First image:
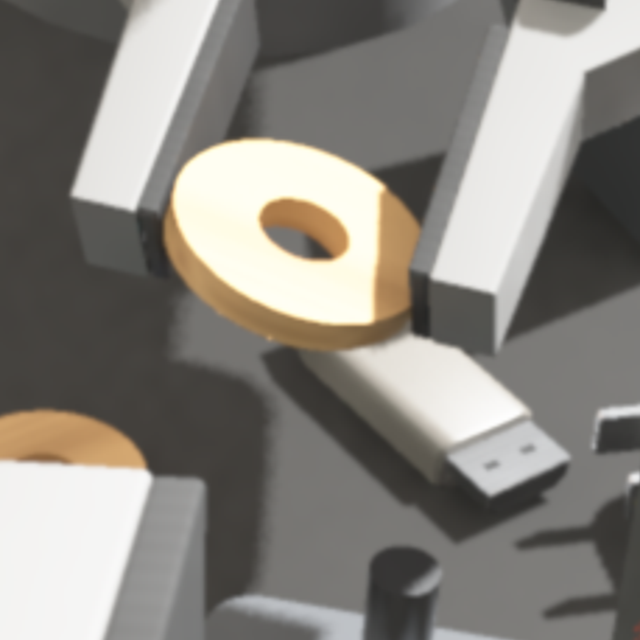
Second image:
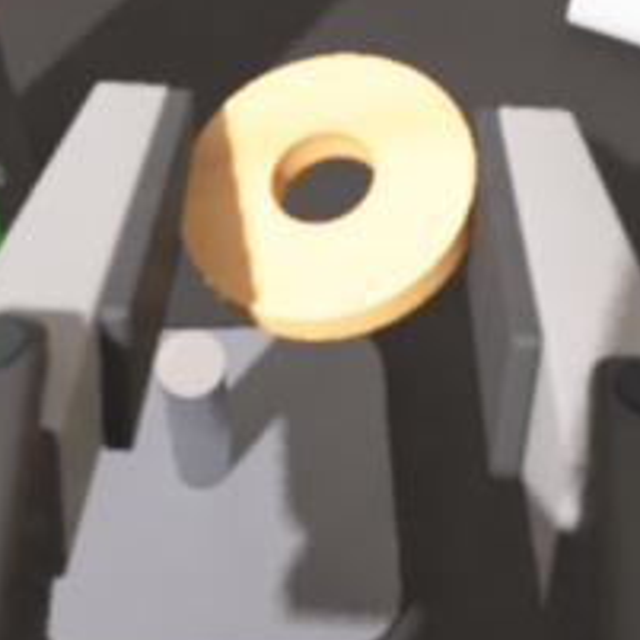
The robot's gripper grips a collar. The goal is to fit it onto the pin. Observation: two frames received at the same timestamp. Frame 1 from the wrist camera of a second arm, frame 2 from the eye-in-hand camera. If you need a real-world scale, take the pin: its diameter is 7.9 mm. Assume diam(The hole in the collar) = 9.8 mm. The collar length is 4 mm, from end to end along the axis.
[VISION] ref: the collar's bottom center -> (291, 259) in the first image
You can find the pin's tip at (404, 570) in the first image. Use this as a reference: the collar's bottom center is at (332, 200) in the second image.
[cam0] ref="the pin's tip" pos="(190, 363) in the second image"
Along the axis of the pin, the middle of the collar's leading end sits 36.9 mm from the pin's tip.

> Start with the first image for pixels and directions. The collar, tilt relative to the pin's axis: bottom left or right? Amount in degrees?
Left, 15°
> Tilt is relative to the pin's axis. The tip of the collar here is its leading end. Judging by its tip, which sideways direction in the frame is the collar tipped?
Left
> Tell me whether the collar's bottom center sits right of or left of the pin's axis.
Left
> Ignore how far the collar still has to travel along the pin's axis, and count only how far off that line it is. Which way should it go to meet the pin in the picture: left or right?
Right
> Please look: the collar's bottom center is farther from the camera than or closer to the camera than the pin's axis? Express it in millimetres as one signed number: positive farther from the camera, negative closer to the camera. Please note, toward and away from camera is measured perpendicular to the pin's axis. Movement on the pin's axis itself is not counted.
3.9
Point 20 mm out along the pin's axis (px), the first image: (420, 427)
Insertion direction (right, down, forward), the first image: [-0.09, 0.80, 0.59]
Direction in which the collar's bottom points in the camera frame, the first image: [-0.34, 0.73, 0.59]
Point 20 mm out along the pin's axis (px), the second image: (180, 277)
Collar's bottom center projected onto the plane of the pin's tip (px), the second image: (321, 376)
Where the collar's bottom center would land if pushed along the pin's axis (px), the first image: (273, 534)
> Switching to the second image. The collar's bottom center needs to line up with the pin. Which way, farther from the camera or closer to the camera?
Farther
